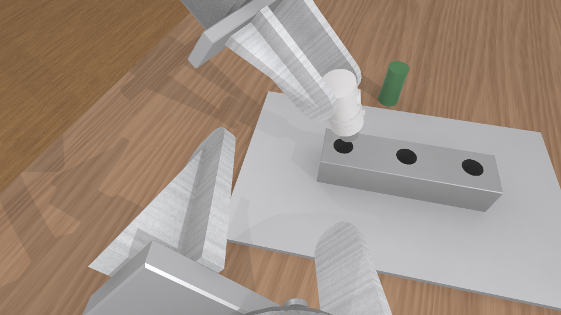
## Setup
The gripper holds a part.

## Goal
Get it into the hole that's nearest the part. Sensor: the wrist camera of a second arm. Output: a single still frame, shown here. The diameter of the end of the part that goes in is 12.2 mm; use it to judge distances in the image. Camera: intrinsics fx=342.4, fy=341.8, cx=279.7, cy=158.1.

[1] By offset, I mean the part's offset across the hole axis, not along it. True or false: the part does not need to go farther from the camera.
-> False
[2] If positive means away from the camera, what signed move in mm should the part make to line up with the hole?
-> +1.8 mm
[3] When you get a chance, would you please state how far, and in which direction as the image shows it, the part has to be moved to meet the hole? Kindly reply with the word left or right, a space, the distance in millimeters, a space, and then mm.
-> left 1.8 mm
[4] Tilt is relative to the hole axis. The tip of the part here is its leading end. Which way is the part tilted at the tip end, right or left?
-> Right
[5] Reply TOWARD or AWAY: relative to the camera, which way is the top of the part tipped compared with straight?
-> TOWARD
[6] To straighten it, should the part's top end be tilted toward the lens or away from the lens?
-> Away from the lens, 15 degrees.
